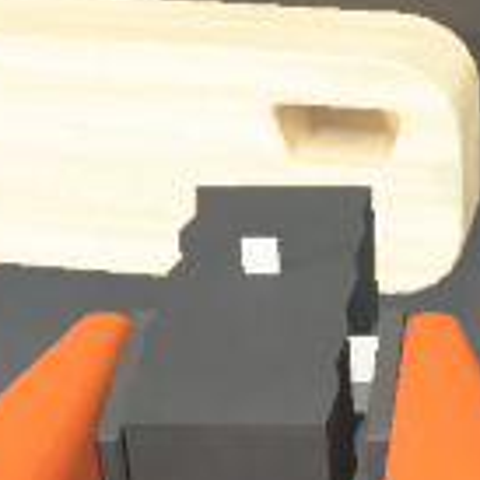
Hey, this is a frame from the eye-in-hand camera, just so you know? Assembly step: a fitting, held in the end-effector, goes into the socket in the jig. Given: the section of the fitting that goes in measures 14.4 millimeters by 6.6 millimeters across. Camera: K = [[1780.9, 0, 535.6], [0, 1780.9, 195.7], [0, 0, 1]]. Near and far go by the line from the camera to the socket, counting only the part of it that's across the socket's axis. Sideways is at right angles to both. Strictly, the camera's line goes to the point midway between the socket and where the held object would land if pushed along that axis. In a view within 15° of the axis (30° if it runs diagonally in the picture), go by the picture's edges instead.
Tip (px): [300, 204]
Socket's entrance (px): [337, 139]
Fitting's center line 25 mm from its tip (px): [272, 321]
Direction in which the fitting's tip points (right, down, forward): [0.00, -0.48, 0.88]
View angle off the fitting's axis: 30 degrees
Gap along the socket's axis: 15.8 mm
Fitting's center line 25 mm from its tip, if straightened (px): [237, 321]
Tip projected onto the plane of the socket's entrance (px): [333, 142]
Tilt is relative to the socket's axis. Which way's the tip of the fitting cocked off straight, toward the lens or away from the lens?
Away
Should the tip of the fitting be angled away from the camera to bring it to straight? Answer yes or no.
no
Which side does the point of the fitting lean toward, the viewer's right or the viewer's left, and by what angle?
The viewer's left, 7°
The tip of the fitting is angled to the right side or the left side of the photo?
It is angled to the left side.
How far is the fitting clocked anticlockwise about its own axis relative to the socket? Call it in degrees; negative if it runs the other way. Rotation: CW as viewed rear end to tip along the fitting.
0
